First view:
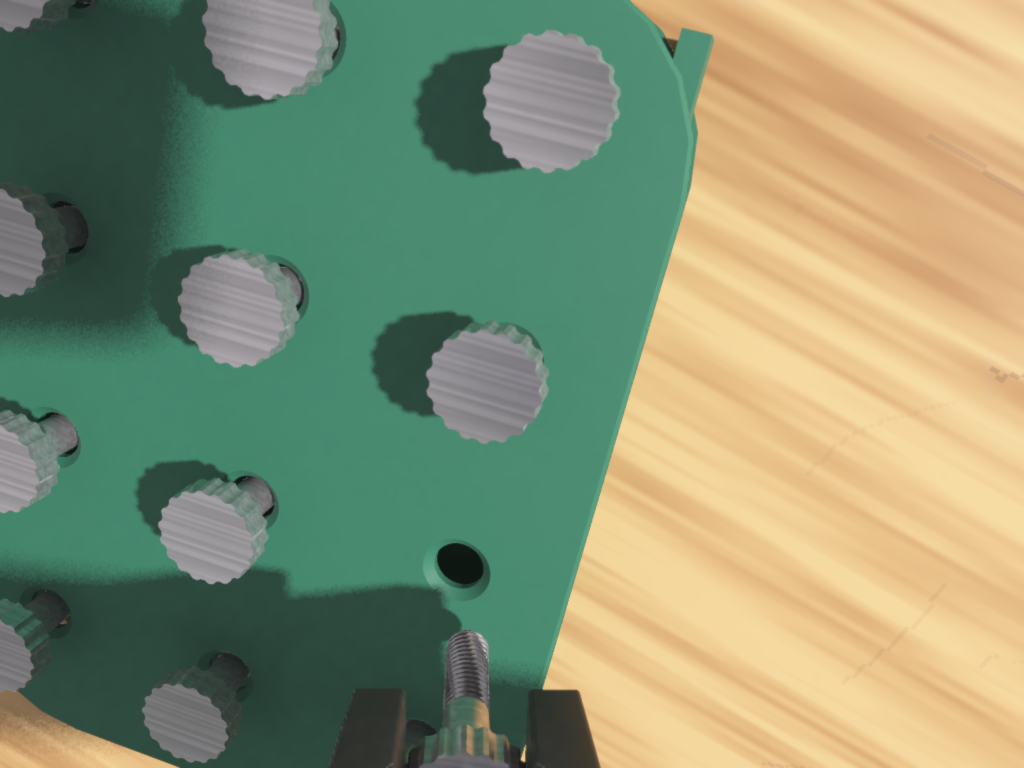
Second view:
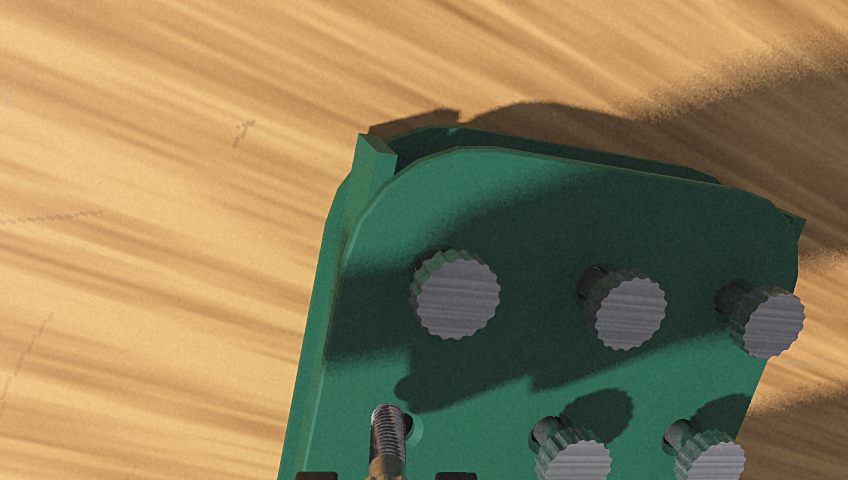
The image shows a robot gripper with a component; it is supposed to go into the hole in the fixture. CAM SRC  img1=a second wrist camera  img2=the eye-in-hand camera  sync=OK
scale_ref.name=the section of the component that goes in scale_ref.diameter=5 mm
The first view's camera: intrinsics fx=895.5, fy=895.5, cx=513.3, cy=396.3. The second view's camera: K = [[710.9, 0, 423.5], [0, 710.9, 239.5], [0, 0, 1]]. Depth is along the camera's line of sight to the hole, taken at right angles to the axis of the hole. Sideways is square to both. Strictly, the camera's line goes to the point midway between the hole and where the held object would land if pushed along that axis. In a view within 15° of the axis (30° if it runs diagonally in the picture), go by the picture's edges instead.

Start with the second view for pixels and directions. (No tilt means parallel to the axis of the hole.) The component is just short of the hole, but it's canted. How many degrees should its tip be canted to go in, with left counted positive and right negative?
+13.7°

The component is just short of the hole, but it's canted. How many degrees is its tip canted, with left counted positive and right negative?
-13.7°

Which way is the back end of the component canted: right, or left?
It's canted left.

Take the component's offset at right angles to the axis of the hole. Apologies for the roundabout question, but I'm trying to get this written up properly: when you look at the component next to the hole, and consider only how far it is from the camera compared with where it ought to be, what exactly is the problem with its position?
It's too close to the camera

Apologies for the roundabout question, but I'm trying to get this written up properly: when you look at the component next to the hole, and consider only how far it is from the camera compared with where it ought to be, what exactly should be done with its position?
Move it farther from the camera

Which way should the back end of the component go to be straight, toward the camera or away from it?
Away from the camera, by 5.9°.
